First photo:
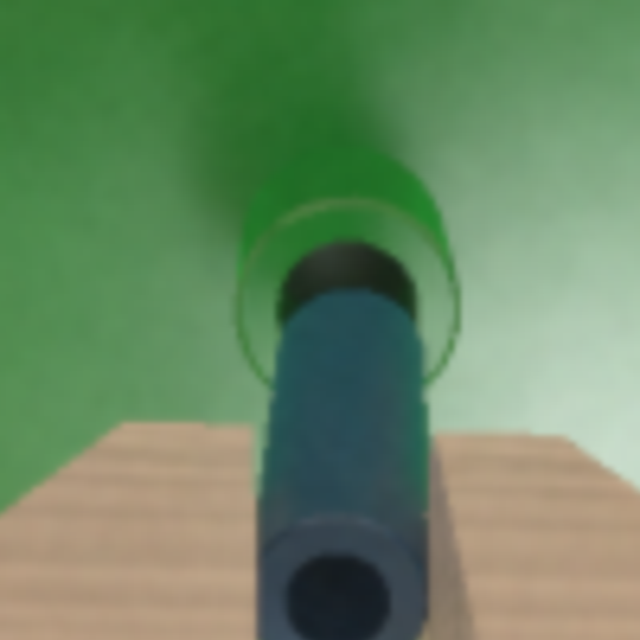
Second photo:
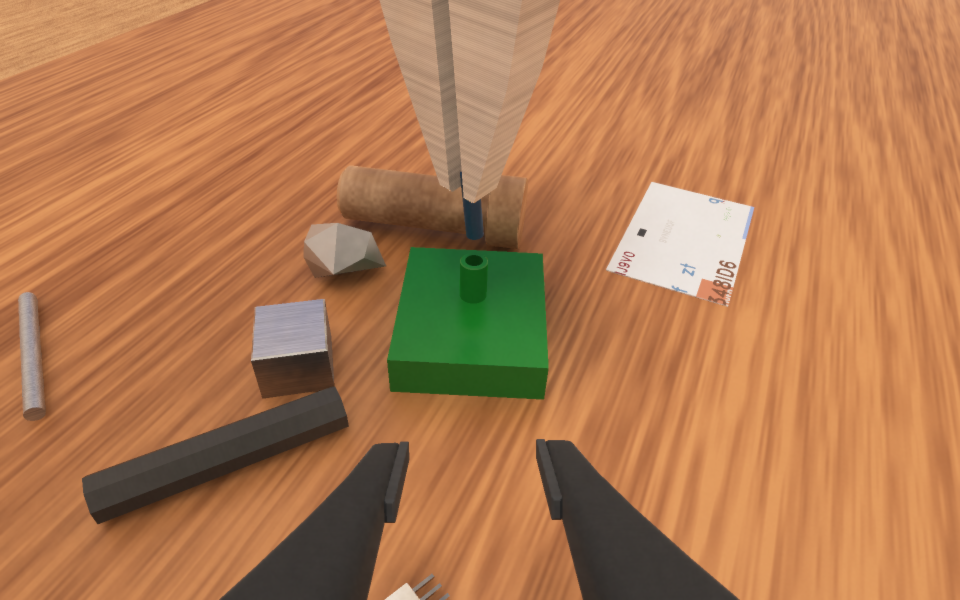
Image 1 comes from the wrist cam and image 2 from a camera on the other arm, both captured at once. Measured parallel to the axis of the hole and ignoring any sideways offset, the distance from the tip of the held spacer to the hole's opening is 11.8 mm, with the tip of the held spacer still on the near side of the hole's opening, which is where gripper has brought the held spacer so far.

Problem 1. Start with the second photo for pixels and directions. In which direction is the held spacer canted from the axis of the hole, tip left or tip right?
right

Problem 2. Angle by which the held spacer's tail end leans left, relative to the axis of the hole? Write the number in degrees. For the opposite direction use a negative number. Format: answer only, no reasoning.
5

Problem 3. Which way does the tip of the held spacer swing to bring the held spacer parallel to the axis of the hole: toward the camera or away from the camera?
toward

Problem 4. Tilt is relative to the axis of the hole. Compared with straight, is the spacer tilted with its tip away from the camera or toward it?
It's tilted with its tip away from the camera.
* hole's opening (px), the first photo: [348, 311]
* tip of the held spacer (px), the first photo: [351, 362]
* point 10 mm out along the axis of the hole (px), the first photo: [351, 356]
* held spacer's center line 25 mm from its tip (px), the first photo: [338, 589]
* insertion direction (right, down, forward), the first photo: [-0.03, -0.21, 0.98]
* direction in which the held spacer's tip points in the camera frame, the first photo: [0.01, -0.31, 0.95]
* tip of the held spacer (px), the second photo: [474, 234]
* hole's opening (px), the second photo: [474, 260]
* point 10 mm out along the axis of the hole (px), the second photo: [474, 238]
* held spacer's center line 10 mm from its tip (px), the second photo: [472, 211]
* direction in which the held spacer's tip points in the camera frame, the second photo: [0.07, 0.71, 0.71]
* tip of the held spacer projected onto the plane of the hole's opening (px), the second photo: [474, 260]
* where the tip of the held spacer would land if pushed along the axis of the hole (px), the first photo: [347, 308]

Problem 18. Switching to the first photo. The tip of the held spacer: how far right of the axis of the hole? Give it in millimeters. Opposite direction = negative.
0.0
